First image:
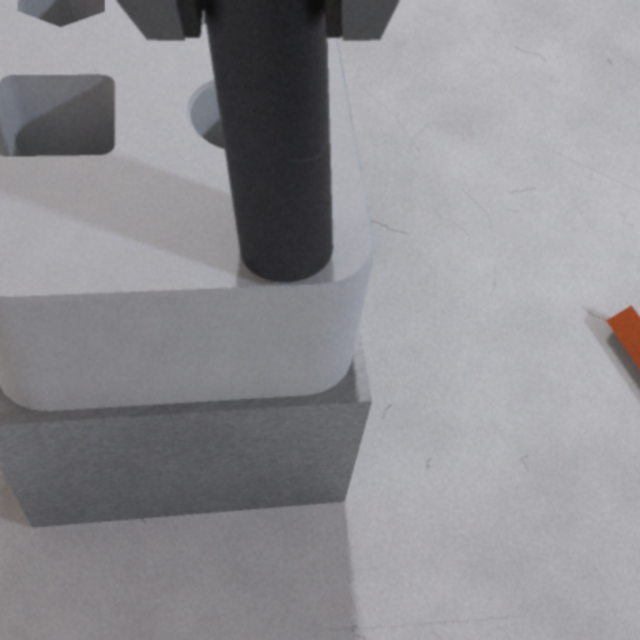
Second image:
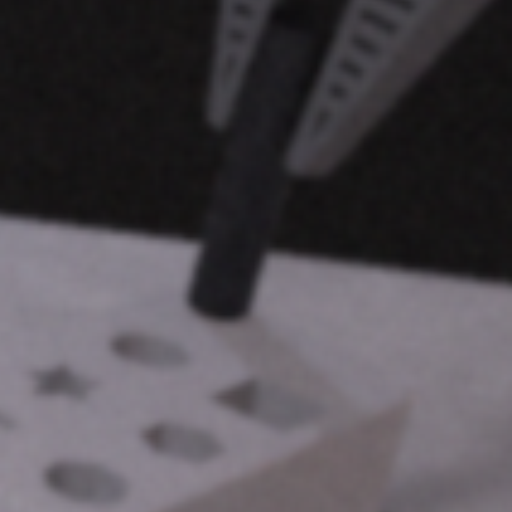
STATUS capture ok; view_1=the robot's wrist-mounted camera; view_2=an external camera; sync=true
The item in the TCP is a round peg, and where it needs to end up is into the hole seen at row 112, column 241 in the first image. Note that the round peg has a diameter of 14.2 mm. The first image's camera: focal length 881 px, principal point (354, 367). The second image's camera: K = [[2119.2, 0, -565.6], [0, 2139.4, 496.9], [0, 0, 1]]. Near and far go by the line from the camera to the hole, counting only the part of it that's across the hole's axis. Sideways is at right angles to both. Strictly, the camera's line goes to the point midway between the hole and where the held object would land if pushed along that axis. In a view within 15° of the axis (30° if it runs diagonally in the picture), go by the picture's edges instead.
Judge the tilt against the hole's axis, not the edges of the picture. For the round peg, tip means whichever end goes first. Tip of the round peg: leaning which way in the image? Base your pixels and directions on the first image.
Right
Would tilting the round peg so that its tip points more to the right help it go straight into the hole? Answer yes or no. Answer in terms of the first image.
no
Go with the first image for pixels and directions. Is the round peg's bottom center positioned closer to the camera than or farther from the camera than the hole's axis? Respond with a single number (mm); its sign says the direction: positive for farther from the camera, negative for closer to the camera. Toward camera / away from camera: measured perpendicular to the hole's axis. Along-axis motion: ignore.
-29.5
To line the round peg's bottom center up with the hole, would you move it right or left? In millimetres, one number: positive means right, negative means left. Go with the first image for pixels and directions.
-8.0
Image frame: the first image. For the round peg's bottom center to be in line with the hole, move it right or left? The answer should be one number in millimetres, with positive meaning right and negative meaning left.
-8.0
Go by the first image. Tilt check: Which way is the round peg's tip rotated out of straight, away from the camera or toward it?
The tip is rotated 5° toward the camera.
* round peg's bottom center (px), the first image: (286, 247)
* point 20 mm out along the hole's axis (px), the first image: (241, 10)
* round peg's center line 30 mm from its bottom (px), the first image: (271, 78)
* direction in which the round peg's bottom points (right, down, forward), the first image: [0.00, 0.59, 0.81]
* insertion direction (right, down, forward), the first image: [-0.11, 0.52, 0.85]
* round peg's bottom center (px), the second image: (217, 304)
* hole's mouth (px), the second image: (151, 348)
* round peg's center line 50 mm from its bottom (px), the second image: (276, 104)
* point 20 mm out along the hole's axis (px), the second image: (171, 263)
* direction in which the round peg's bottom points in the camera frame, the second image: [-0.02, 0.78, 0.62]
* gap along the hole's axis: 1.2 mm
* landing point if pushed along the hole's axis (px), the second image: (216, 309)
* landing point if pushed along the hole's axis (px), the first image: (286, 252)
